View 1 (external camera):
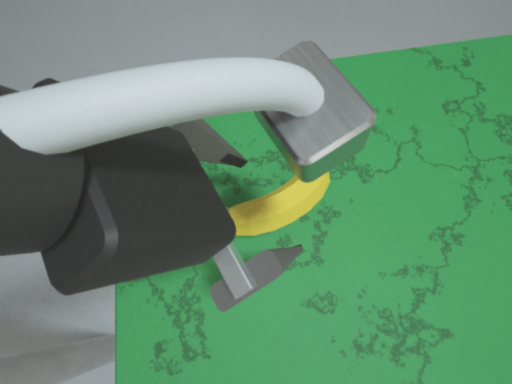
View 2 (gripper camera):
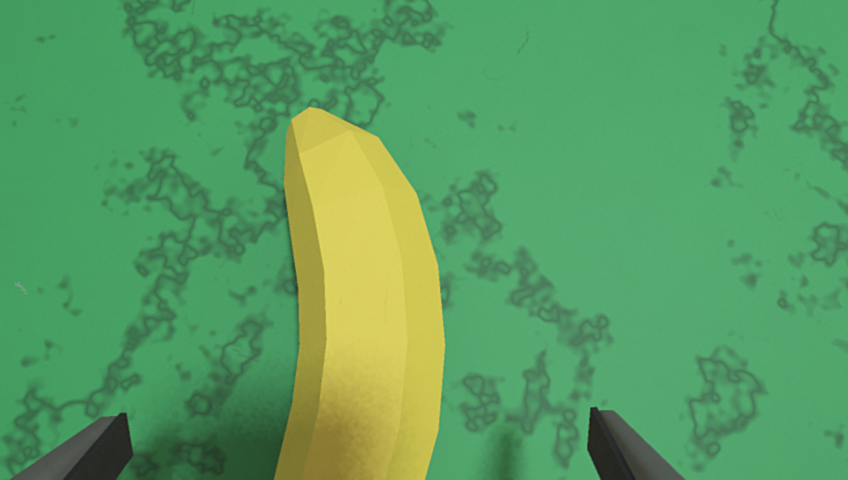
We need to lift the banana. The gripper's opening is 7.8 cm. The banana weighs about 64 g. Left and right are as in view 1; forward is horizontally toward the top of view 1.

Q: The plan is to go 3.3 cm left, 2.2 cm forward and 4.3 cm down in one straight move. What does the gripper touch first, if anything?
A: The banana
